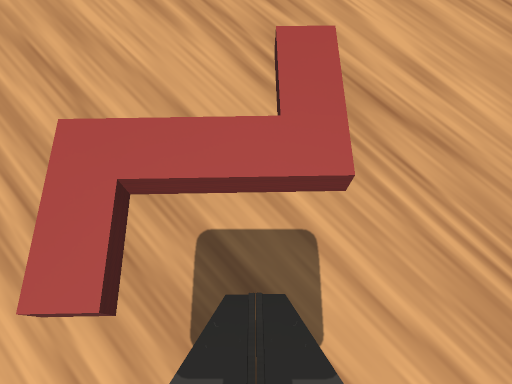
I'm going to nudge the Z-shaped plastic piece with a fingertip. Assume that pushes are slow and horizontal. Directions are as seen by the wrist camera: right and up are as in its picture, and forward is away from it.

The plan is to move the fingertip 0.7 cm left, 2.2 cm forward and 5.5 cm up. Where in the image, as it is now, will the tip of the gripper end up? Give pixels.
(236, 129)

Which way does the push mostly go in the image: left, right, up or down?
up

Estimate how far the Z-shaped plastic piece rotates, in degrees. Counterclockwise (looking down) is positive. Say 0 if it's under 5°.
13

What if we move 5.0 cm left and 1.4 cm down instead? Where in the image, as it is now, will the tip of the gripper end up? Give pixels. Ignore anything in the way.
(82, 354)

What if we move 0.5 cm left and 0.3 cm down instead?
(237, 315)

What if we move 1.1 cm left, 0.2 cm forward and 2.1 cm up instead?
(218, 233)

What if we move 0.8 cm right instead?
(284, 305)
